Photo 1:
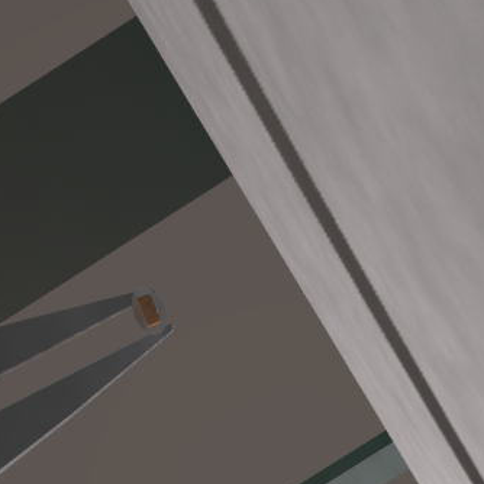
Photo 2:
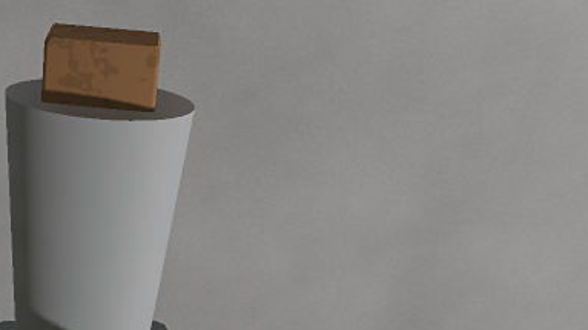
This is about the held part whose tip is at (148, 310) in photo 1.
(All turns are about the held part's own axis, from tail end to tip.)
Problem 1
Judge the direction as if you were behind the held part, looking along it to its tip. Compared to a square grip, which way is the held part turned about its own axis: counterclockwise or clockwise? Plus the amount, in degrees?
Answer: Counterclockwise, 5°
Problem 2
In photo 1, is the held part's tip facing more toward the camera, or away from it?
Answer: Toward
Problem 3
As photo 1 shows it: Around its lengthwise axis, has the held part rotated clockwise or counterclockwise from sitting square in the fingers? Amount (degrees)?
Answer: Clockwise, 5°
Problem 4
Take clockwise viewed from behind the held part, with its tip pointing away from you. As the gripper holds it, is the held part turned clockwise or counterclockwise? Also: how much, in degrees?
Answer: Counterclockwise, 5°
